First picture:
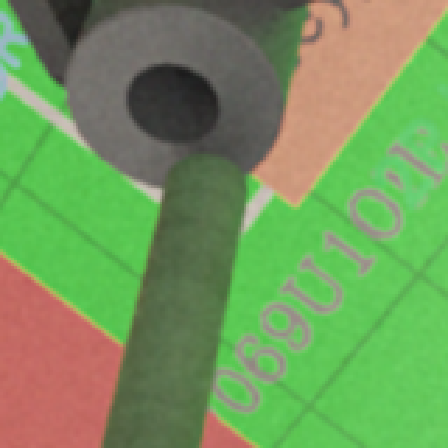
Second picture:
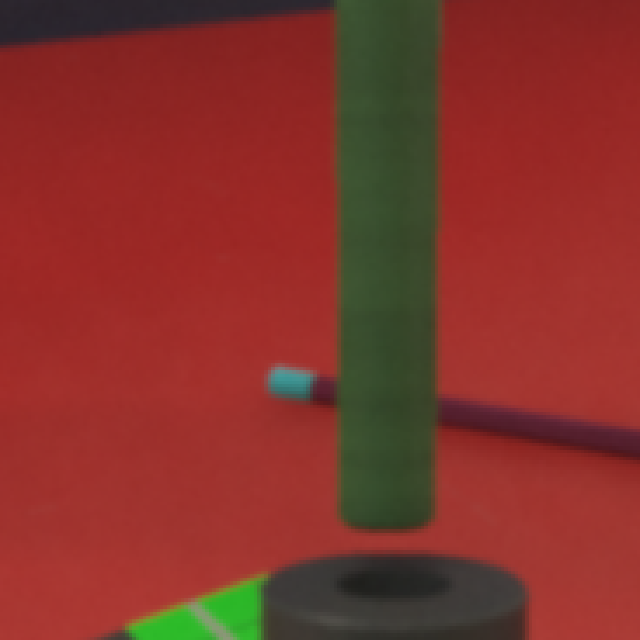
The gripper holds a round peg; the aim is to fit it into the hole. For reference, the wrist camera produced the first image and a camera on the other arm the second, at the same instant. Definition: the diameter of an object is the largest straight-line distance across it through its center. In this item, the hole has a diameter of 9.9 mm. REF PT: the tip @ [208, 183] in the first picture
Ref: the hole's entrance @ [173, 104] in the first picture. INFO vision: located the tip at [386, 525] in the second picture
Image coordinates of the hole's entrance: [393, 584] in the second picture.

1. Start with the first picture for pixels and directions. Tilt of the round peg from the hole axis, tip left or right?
Left
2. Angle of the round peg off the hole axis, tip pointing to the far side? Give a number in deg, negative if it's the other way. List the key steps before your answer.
If it were straight, the round peg would be seen about 38° from end-on
It's seen about 40° from end-on
Its back end leans 40 - 38 = 2° to the far side, so its tip points to the near side
=> -2
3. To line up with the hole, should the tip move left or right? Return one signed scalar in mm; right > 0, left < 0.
-5.7
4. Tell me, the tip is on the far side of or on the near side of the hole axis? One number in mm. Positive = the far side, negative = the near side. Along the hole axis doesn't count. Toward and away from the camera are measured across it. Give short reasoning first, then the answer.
The first picture: tip at [208, 183], hole at [173, 104]
The second picture: tip at [386, 525], hole at [393, 584]
Let g be the gap along the axis, d the offset away from the first picture's camera, and s the offset to the right in the first picture
s ≈ 5.7 mm
In the first picture it looks 6.5 mm out along the axis: 0.58 g + 0.81 d - 0.02 s = 6.5
In the second picture it looks 5.2 mm out along the axis: 0.96 g + 0.21 d + 0.17 s = 5.2
Solving: g = 3.1 mm, d = 5.9 mm
=> 5.9
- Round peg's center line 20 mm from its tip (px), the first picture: [179, 316]
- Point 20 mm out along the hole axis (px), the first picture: [134, 224]
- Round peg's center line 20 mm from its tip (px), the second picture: [387, 298]
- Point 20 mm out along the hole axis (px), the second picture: [395, 347]
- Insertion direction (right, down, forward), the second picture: [0.00, 0.97, 0.25]
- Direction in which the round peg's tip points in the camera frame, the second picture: [0.00, 0.98, 0.20]
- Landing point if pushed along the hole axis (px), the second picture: [386, 558]
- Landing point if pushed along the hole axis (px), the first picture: [212, 165]
